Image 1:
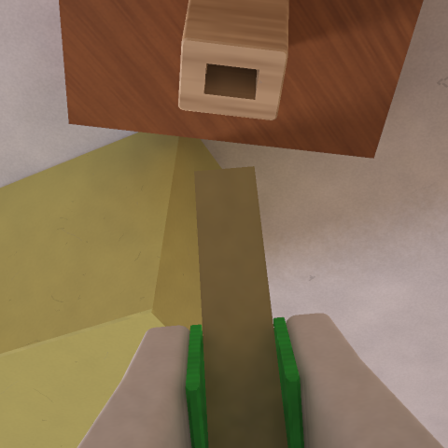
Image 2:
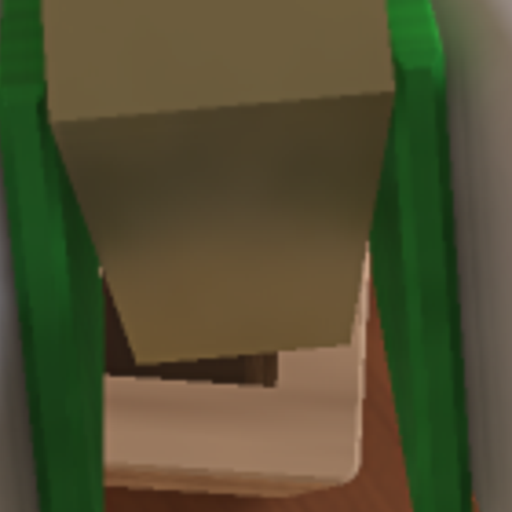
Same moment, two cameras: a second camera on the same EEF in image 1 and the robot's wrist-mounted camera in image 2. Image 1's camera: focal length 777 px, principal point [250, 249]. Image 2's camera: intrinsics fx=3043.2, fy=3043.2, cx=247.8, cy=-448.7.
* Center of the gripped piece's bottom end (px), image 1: [225, 183]
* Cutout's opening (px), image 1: [231, 81]
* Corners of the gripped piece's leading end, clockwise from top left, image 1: [194, 171], [254, 166], [255, 194], [197, 199]
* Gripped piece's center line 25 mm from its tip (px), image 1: [234, 287]
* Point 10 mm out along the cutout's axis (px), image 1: [228, 110]
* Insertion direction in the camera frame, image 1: [0.04, -0.75, 0.66]
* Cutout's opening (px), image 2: [190, 314]
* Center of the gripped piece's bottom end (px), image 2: [237, 278]
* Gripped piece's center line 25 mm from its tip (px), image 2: [230, 201]
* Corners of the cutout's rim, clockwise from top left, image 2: [105, 242], [283, 256], [276, 387], [95, 374]
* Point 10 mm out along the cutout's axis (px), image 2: [206, 301]
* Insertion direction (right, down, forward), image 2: [-0.12, 0.32, 0.94]
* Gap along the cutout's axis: 33.4 mm
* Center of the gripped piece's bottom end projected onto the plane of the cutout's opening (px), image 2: [178, 329]
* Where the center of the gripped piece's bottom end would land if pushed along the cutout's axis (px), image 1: [234, 78]
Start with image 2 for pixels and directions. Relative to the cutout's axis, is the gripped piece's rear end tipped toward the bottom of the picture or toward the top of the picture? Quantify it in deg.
3° up
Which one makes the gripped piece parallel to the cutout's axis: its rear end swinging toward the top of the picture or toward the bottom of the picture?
Down
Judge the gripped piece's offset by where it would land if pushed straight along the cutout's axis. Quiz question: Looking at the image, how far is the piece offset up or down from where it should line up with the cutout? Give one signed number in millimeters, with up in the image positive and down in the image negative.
-0.9 mm
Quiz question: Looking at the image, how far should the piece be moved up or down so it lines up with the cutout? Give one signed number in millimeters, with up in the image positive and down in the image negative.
+0.9 mm
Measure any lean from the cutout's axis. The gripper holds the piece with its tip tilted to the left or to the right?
The tip is tilted to the right.
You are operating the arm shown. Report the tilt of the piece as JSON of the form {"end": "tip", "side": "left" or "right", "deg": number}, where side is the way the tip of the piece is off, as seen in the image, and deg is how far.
{"end": "tip", "side": "right", "deg": 7}
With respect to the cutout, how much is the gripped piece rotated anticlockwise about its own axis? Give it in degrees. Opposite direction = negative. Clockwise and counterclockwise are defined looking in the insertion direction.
8
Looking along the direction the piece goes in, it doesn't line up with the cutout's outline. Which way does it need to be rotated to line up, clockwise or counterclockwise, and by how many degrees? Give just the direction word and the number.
clockwise 8
